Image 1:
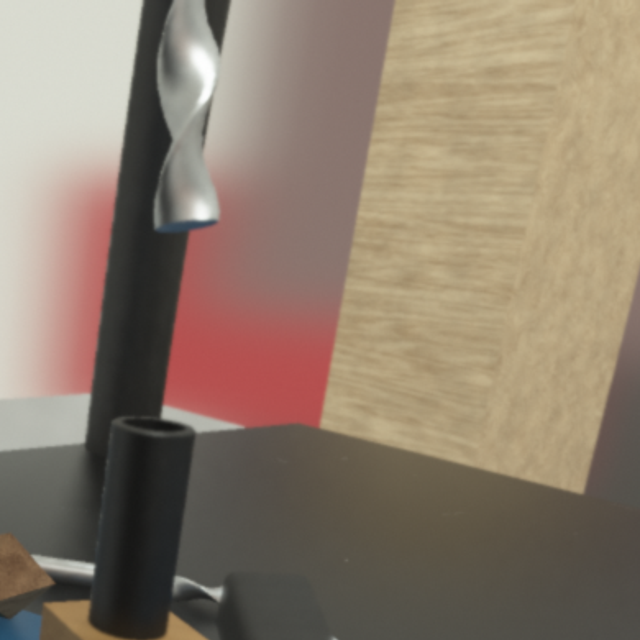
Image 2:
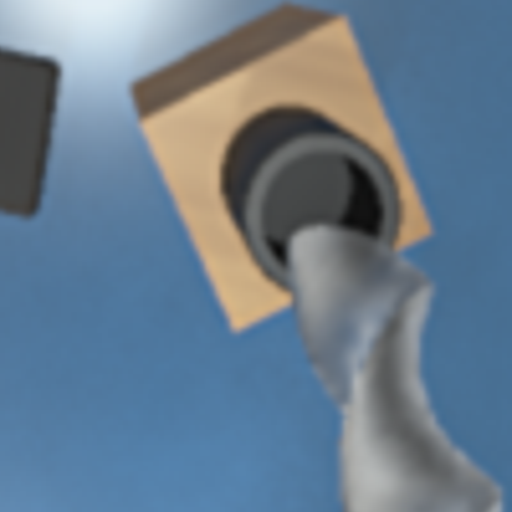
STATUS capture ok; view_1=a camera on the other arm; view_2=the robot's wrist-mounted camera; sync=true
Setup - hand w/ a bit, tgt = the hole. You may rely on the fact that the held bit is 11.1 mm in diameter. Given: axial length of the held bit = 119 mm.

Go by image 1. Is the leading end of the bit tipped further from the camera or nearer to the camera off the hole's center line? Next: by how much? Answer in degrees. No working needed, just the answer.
22° nearer
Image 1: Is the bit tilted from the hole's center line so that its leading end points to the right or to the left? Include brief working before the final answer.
Leading end at (186, 225)
30 mm back along its center line: (188, 68)
If it were straight, that would be at (210, 43)
The difference has a component of 19.2 px to the left
At about 5.92 px/mm, that's 19.2 / 5.92 = 3.2 mm
Its rear end leans asin(3.2 / 30) = 6° that way, so its leading end points to the right
Answer: right
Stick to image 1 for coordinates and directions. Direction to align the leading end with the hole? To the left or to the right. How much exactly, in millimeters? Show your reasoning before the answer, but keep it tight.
Leading end at (186, 225), hole at (153, 424)
Gap along the axis ≈ 36.3 mm
Pushed straight in, it lands at (159, 425)
Its miss has a component of 5.7 px to the right
Scale that way ≈ 5.55 px/mm
Offset = 5.7 / 5.55 = 1.0 mm
Answer: 1.0 mm left
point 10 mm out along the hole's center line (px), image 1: (160, 371)
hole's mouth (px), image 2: (322, 216)
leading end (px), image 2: (352, 261)
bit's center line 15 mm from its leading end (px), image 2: (381, 364)
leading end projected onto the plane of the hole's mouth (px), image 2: (311, 214)
